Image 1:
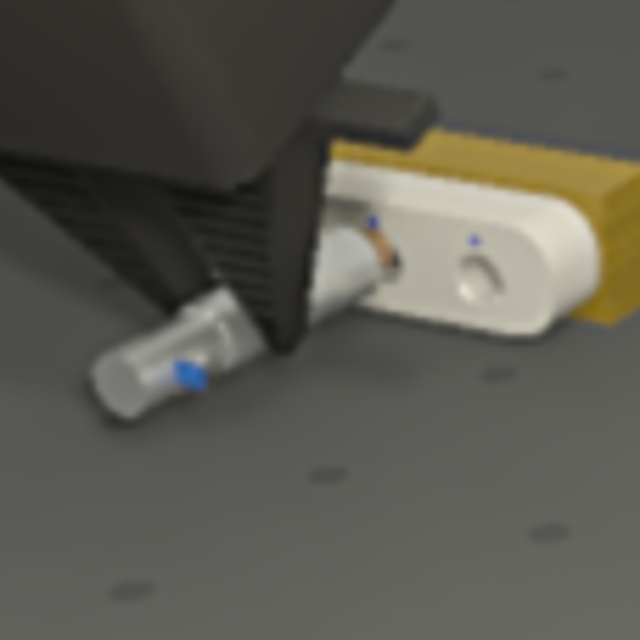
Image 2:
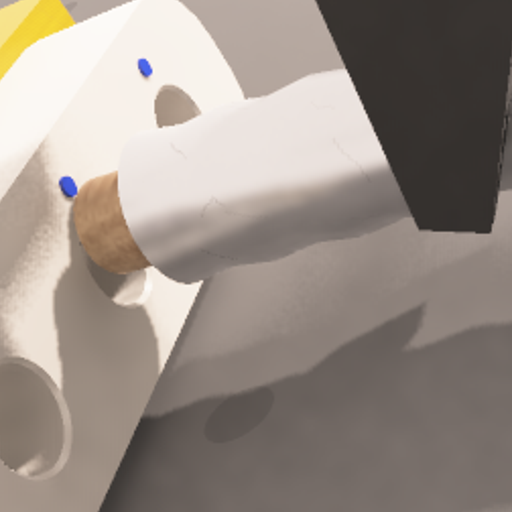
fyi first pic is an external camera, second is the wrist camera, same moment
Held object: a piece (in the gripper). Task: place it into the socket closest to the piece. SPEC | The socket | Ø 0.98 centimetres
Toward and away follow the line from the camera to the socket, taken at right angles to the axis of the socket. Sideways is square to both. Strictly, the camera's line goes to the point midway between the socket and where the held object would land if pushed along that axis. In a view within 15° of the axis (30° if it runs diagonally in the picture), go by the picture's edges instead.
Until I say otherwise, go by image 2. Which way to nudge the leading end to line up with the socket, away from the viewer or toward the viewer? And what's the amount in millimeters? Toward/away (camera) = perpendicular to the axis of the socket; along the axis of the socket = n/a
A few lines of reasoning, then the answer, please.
Image 2: leading end at (106, 227), socket at (117, 254)
Image 1: leading end at (375, 248), socket at (378, 260)
Let g be the gap along the axis, d the offset away from image 2's camera, and s the offset downward in image 2
s ≈ -2.8 mm
In image 2 it looks 0.0 mm out along the axis: 0.83 g + 0.55 d + 0.01 s = 0.0
In image 1 it looks -2.3 mm across the axis (down is positive): 0.85 d + 0.53 s = -2.3
Solving: g = 0.7 mm, d = -1.0 mm
So: 1.0 mm away
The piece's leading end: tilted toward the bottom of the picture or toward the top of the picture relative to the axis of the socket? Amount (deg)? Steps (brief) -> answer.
Leading end at (106, 227)
20 mm back along its center line: (282, 173)
If it were straight, that would be at (284, 164)
The difference has a component of 8.2 px toward the bottom of the picture
At about 11.34 px/mm, that's 8.2 / 11.34 = 0.7 mm
Its tail end leans asin(0.7 / 20) = 2° that way, so its leading end points toward the top of the picture
So: 2° up
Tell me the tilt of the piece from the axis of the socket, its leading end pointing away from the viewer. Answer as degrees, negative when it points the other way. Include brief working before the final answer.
If it were straight, the piece would be seen about 56° from end-on
It's seen about 54° from end-on
Its tail end leans 56 - 54 = 2° toward the viewer, so its leading end points away from the viewer
So: +2
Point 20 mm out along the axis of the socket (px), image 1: (316, 297)
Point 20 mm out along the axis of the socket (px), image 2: (293, 194)
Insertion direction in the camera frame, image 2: [-0.92, 0.24, 0.32]
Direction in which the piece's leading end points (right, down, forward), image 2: [-0.91, 0.19, 0.36]
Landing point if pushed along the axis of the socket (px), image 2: (100, 229)
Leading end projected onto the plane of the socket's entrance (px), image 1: (378, 247)
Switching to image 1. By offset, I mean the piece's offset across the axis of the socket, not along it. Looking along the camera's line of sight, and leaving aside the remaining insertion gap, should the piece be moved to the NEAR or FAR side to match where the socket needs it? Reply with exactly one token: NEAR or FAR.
FAR
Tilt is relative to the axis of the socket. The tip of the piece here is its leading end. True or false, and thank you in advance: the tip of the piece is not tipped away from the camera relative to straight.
True
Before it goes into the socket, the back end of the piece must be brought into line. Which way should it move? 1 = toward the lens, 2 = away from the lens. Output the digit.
1
